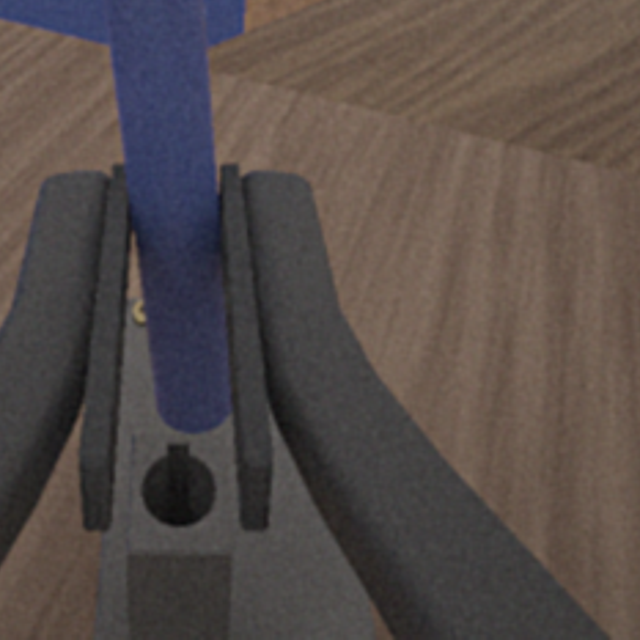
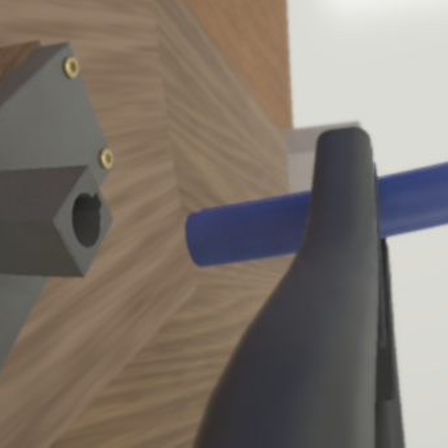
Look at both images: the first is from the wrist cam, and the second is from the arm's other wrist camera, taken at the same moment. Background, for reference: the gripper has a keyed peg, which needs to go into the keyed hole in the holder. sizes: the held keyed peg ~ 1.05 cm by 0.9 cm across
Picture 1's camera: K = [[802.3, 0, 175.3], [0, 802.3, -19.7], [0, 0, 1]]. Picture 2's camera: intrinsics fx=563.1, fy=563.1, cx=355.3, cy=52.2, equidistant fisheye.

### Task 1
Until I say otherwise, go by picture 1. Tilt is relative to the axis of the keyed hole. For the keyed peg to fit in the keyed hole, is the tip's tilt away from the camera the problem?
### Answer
No
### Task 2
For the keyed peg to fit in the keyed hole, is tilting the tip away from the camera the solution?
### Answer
Yes
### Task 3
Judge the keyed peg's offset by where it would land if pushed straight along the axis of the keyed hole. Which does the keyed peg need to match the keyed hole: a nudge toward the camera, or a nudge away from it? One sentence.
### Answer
It needs a nudge away from the camera.
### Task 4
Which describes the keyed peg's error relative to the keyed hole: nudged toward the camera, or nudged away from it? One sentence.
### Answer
It's nudged toward the camera.
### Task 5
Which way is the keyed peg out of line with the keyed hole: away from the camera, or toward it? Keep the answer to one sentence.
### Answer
It is out of line toward the camera.
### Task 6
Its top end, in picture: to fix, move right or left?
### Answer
right
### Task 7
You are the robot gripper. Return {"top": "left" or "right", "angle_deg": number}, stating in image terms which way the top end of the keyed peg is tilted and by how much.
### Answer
{"top": "left", "angle_deg": 5}
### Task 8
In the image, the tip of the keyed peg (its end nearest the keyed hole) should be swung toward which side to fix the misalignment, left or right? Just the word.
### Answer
left
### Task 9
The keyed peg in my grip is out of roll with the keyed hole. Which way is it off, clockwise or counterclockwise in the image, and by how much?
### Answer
Counterclockwise, by 4°.
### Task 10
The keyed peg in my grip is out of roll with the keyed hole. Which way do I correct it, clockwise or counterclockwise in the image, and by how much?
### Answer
Clockwise, by 4°.
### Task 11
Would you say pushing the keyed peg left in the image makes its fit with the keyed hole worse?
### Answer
No
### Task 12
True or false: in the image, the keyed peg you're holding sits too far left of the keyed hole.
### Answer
False
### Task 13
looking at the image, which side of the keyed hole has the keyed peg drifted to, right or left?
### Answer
right
